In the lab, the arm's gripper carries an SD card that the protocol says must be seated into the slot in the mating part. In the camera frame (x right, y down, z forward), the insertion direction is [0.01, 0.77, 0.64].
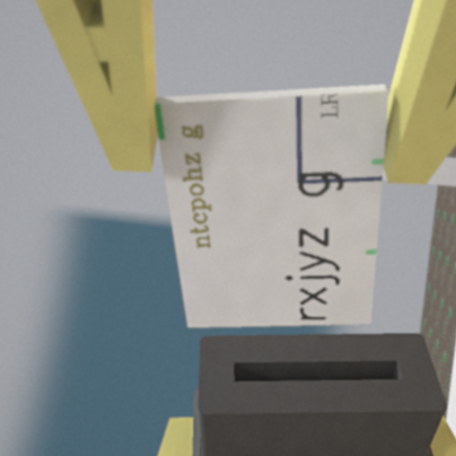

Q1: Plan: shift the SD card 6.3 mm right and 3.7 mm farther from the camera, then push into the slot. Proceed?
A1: Not yet. Swing the SD card's rear end 5° right and 6° closer to the camera, pivoting on its leading end. Turn it 4° counterclockwise, as seen from its rear end. Then make that move, and push it straight in.

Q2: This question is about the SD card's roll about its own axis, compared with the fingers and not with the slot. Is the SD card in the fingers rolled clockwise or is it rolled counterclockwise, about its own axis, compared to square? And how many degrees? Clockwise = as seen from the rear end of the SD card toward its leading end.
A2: Clockwise, 2°

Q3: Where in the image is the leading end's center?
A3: (277,321)

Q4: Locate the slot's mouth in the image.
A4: (317,370)

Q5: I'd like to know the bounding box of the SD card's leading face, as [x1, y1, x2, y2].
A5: [188, 313, 370, 328]

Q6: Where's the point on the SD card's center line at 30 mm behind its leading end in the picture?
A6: (269,112)

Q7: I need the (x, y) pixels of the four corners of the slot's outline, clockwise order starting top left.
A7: (233,362), (397,360), (403,379), (234,381)

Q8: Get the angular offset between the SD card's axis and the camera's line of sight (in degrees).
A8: 46°

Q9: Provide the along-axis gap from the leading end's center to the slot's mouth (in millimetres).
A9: 14.5 mm

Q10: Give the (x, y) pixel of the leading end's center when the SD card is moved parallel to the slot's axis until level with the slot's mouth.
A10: (272,384)
